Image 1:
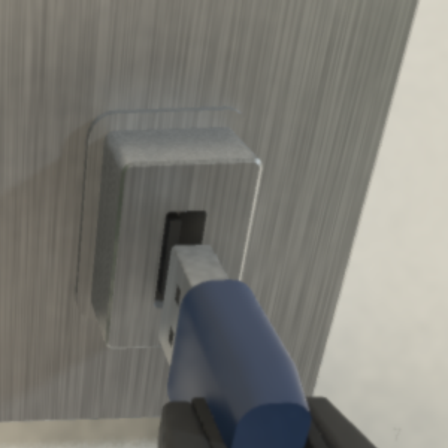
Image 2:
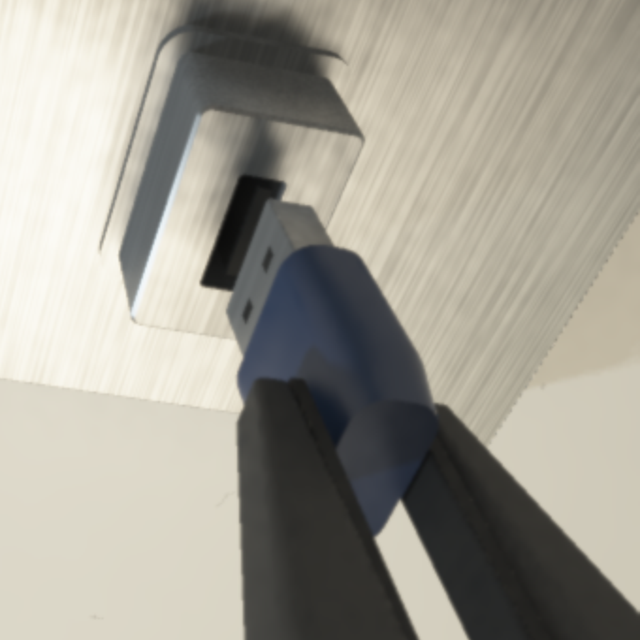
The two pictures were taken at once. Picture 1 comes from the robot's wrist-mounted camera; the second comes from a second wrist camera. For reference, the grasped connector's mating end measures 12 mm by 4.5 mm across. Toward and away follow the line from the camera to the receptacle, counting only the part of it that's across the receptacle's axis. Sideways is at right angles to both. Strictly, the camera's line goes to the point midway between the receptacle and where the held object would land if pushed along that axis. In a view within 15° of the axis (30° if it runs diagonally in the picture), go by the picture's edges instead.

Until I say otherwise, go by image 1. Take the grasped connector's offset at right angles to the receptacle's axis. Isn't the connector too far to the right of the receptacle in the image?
No
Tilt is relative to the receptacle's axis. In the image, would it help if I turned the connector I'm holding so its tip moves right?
No
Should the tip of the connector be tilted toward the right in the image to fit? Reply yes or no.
no
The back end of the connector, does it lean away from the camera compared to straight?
Yes
